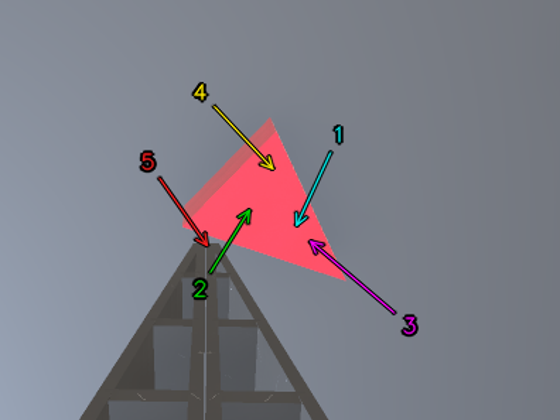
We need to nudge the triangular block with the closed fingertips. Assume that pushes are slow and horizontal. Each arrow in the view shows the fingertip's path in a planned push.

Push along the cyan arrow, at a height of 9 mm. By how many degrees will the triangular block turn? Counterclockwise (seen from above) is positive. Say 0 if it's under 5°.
-28
